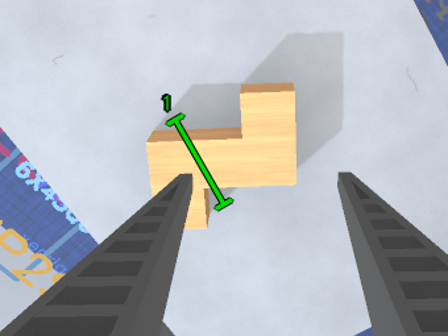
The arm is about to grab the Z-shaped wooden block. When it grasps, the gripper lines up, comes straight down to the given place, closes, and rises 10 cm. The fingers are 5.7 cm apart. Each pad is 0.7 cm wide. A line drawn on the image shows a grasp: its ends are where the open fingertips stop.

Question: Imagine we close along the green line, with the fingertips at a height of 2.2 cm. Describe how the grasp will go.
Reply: The fingers miss it, and close on air.
